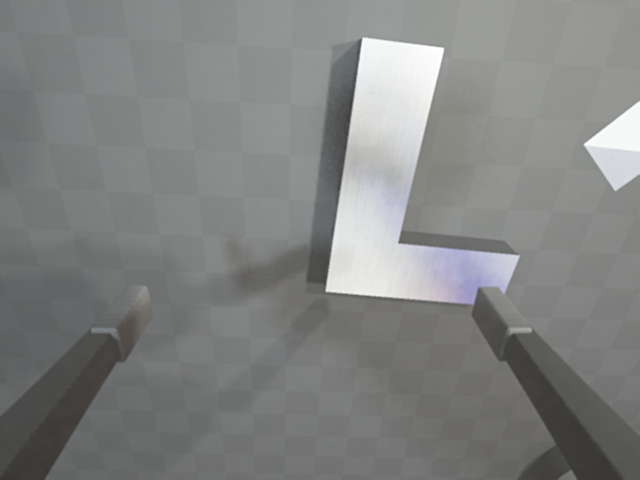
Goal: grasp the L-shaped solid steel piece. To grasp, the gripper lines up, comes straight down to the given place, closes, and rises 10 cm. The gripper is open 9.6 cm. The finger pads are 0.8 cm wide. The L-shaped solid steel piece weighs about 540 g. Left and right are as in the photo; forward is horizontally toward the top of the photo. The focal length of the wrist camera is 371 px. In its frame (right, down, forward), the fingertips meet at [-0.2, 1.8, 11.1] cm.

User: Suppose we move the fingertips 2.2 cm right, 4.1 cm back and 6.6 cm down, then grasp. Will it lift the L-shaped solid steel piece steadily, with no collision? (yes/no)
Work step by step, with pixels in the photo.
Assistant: Open fingertips: [262, 288] and [451, 288]
Their height above the table: 0.4 cm
Way in: a finger hits the L-shaped solid steel piece at [472, 293].
Answer: no
